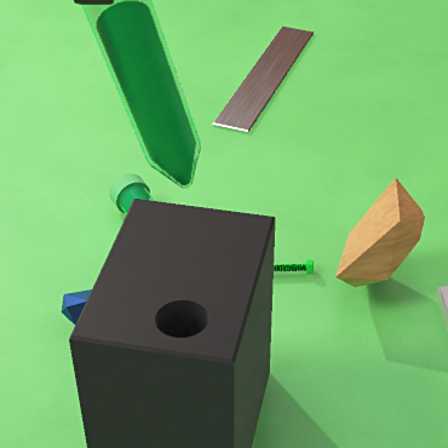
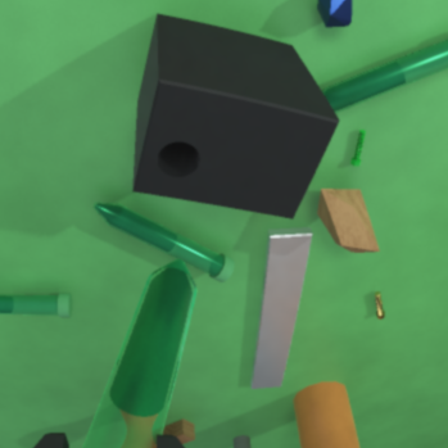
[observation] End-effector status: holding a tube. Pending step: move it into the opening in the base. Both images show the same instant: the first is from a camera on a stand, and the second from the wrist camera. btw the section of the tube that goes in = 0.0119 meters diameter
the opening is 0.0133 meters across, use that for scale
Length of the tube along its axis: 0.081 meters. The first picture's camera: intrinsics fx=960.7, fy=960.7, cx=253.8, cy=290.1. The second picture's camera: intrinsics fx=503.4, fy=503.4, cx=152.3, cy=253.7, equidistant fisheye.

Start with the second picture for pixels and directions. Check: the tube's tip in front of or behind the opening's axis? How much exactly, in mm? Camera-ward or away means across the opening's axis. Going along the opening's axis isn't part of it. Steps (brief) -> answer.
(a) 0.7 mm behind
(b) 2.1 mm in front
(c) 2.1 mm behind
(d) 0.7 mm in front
The second picture: tip at [178, 264], opening at [178, 159]
The first picture: tip at [185, 183], opening at [181, 318]
Let g be the gap along the axis, d the offset away from the second picture's camera, and s the offset to the right in the second picture
s ≈ -1.7 mm
In the second picture it looks 25.6 mm out along the axis: 0.56 g + 0.83 d + 0.01 s = 25.6
In the first picture it looks 29.1 mm out along the axis: 0.71 g + 0.7 s = 29.1
Solving: g = 42.7 mm, d = 2.1 mm
Answer: c
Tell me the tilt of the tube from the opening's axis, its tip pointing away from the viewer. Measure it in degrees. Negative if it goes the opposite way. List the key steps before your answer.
If it were straight, the tube would be seen about 46° from end-on
It's seen about 34° from end-on
Its back end leans 46 - 34 = 12° toward the viewer, so its tip points away from the viewer
Answer: 12
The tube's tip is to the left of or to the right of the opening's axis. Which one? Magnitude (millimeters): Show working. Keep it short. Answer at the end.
Tip at [178, 264], opening at [178, 159]
Gap along the axis ≈ 42.5 mm
Pushed straight in, it lands at [173, 166]
Its miss has a component of 5.5 px to the left
Scale that way ≈ 3.22 px/mm
Offset = 5.5 / 3.22 = 1.7 mm
Answer: 1.7 mm left
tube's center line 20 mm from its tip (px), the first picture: [161, 118]
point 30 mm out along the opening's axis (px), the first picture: [176, 224]
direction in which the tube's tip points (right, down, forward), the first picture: [0.19, 0.56, 0.81]
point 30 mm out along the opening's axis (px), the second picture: [183, 223]
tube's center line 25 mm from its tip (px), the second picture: [159, 328]
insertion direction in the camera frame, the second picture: [0.00, -0.70, 0.72]
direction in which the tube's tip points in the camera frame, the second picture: [0.21, -0.52, 0.83]
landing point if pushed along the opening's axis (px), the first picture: [191, 322]
